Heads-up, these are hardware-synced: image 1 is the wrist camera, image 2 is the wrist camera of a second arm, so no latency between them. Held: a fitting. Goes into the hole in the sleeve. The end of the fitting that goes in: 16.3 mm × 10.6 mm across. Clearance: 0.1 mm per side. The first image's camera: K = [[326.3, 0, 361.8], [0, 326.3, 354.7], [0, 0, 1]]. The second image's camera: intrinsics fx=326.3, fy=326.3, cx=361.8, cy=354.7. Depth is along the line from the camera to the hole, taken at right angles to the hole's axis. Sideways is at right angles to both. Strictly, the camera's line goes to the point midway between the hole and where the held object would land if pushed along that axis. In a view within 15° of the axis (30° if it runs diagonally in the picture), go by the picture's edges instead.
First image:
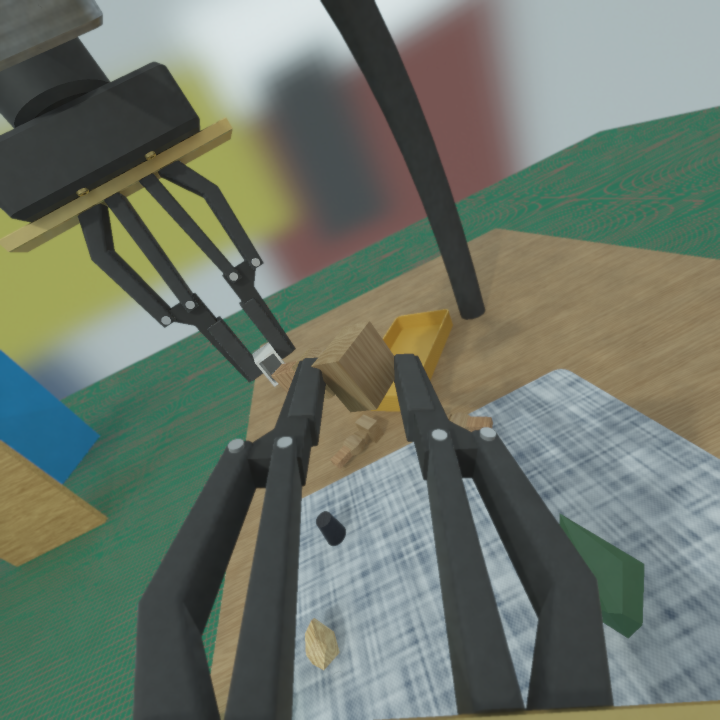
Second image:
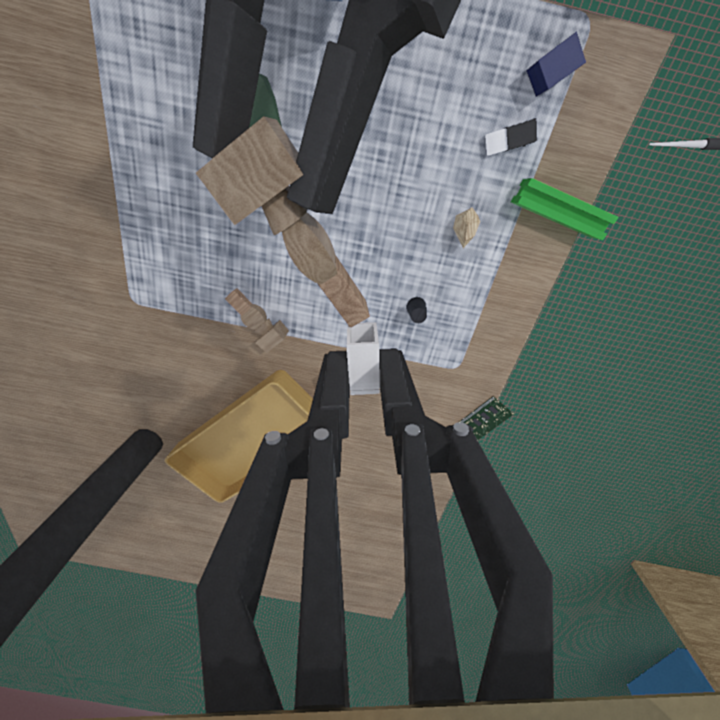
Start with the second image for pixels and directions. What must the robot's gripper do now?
Swing the fitting's rear end 29° right and 3° farther from the camera, pivoting on its leading end. Roll it 3° clockwise, as seen from its rear end. Move the fitting 1.1 mm right and 8.0 mm closer to the camera. Then slide it straight in.
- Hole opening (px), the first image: (274, 368)
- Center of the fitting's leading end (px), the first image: (284, 379)
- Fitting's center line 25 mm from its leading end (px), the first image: (307, 375)
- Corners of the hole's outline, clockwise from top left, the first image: (258, 363), (273, 352), (289, 373), (275, 383)
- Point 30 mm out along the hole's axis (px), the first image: (281, 382)
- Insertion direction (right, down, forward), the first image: [-0.37, -0.21, 0.90]
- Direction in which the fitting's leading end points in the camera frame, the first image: [-0.68, 0.14, 0.72]
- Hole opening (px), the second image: (362, 333)
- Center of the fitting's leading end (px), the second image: (359, 314)
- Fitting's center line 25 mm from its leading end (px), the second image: (327, 270)
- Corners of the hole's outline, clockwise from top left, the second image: (350, 324), (373, 323), (375, 342), (350, 343)
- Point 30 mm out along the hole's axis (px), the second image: (359, 267)
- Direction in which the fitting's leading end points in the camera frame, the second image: [0.52, 0.68, 0.52]
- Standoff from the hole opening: 5.3 mm
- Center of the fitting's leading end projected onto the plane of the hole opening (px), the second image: (359, 324)
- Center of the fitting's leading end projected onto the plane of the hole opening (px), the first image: (283, 377)
